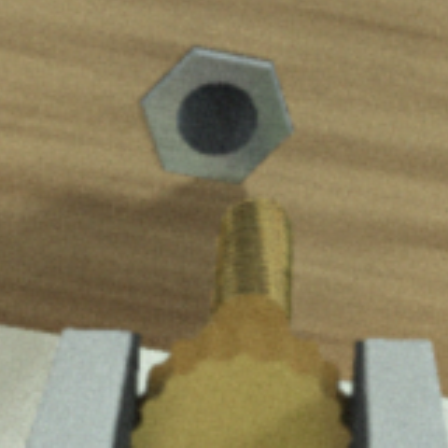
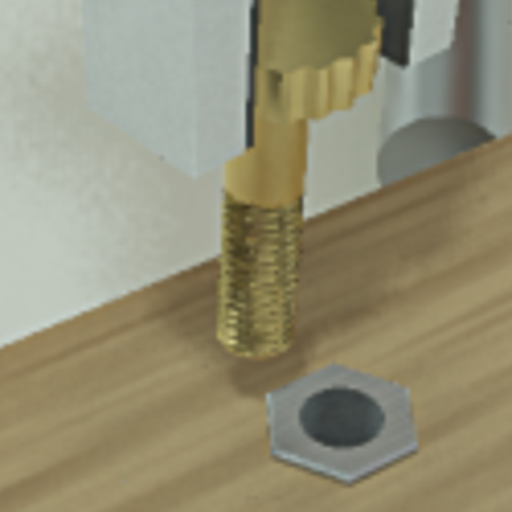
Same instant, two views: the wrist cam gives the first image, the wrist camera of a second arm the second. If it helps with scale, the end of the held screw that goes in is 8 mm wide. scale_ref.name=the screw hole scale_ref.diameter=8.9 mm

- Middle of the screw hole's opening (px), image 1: [217, 119]
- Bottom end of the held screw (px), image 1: [256, 229]
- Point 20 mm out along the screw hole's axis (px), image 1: [216, 211]
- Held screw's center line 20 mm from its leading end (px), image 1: [248, 337]
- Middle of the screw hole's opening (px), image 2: [341, 417]
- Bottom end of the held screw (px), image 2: [255, 334]
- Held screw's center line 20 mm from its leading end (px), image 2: [264, 173]
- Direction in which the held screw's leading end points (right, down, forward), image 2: [-0.10, 0.73, 0.68]
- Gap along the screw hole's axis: 9.2 mm
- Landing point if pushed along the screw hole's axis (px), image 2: [255, 399]
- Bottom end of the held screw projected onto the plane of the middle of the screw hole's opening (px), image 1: [254, 186]
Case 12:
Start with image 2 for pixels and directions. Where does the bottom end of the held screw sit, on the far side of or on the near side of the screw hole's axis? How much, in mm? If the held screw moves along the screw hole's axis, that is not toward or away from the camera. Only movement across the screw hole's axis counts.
2.3 mm to the far side
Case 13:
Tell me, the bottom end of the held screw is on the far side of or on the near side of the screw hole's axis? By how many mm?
2.3 mm to the far side
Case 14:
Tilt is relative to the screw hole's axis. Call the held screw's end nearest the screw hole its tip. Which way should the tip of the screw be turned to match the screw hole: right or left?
Right
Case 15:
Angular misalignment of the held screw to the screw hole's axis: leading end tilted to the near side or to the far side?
Near side
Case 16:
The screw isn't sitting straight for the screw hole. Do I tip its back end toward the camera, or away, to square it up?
Toward
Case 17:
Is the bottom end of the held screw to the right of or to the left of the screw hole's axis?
Left
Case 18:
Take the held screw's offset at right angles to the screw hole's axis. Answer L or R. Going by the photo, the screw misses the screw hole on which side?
L
